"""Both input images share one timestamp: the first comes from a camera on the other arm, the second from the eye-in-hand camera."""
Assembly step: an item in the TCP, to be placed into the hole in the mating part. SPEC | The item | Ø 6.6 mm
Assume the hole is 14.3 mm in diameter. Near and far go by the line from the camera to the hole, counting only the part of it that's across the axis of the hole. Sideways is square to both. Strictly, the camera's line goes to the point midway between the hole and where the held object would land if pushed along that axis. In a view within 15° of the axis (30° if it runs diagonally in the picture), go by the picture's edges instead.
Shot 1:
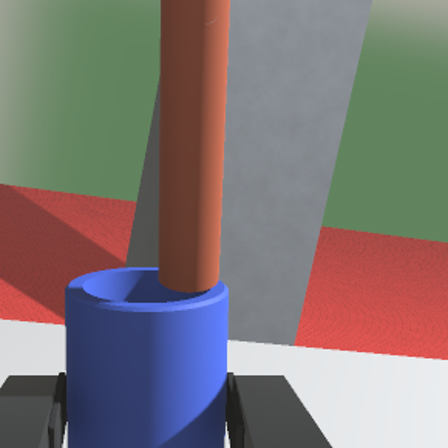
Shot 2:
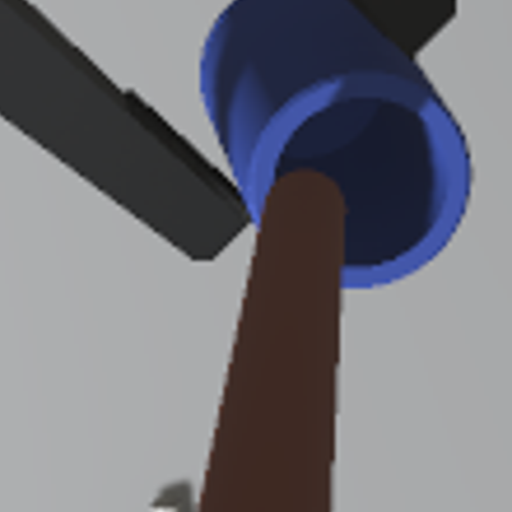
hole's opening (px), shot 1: (146, 285)
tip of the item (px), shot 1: (188, 277)
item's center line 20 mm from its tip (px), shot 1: (192, 100)
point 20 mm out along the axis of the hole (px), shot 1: (147, 103)
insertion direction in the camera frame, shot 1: [0.00, 0.97, 0.26]
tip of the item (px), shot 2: (304, 211)
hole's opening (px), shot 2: (361, 183)
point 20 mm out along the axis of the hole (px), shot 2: (405, 265)
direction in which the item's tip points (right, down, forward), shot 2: [0.05, -0.24, 0.97]
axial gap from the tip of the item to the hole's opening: 1.5 mm
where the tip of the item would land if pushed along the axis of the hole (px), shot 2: (301, 205)
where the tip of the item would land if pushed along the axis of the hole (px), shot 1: (188, 291)
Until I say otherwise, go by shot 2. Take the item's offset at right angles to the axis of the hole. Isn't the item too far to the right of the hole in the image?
No
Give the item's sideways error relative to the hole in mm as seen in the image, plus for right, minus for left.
-5.0 mm
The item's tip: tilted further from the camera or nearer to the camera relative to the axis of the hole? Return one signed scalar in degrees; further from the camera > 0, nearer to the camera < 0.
+13.0
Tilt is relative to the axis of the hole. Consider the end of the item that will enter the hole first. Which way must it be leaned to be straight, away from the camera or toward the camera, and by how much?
Toward the camera, 13.0°
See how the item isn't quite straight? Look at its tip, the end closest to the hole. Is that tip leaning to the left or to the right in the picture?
Right
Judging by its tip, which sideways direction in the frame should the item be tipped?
Left
